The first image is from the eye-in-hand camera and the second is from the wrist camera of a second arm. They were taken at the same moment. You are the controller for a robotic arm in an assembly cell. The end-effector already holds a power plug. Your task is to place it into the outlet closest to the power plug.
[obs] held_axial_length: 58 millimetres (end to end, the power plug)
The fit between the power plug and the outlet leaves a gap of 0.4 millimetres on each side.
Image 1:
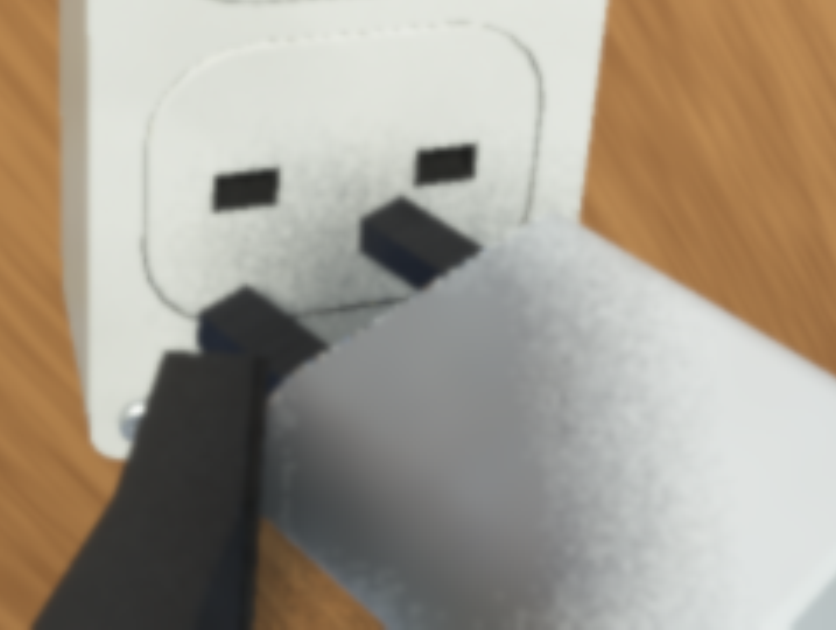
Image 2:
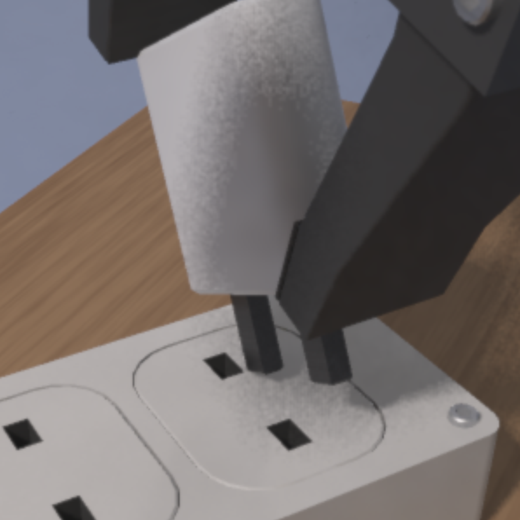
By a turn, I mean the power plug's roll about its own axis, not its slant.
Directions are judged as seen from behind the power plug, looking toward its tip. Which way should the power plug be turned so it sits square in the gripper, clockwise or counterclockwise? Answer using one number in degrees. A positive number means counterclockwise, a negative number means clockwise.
1
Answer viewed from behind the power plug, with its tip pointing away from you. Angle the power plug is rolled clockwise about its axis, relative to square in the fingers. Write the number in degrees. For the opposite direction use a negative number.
1
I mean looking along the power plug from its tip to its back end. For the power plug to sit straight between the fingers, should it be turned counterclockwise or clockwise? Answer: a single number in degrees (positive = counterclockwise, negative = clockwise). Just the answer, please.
-1
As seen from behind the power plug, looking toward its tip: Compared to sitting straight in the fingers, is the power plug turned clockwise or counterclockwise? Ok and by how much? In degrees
Clockwise, 1°
